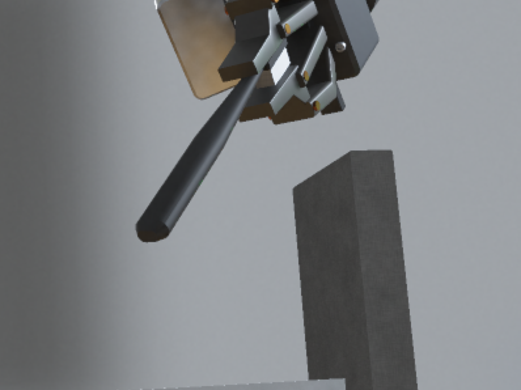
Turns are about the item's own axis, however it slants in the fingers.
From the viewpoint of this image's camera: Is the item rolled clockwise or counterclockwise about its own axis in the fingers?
Clockwise
